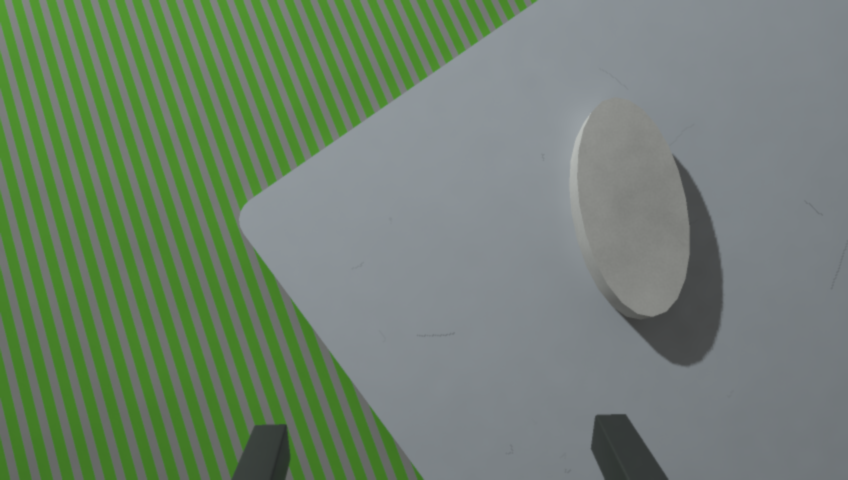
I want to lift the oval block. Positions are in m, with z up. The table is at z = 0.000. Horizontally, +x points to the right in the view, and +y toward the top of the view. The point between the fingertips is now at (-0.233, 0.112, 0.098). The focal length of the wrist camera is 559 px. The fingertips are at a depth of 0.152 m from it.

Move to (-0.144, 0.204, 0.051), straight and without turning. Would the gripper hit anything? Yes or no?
No

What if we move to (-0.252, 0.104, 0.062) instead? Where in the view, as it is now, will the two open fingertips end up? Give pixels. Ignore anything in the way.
(252, 457) and (503, 448)

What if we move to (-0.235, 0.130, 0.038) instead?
(318, 374) and (534, 369)

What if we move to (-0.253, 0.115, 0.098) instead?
(214, 434) and (519, 425)

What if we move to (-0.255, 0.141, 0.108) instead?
(202, 331) and (515, 324)
